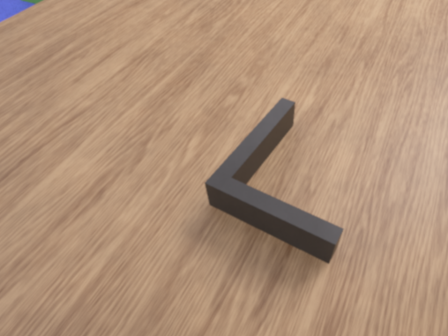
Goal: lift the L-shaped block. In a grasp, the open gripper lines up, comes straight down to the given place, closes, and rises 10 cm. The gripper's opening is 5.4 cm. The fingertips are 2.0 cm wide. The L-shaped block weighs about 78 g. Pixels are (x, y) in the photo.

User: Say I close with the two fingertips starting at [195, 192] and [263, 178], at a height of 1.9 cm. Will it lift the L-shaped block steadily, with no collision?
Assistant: Yes
